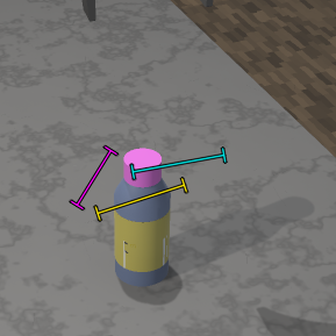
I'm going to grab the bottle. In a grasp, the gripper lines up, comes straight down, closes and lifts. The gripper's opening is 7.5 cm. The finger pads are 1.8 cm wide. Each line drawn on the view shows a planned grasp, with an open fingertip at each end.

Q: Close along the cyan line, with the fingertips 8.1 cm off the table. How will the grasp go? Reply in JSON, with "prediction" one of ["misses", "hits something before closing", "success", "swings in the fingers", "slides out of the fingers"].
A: {"prediction": "hits something before closing"}
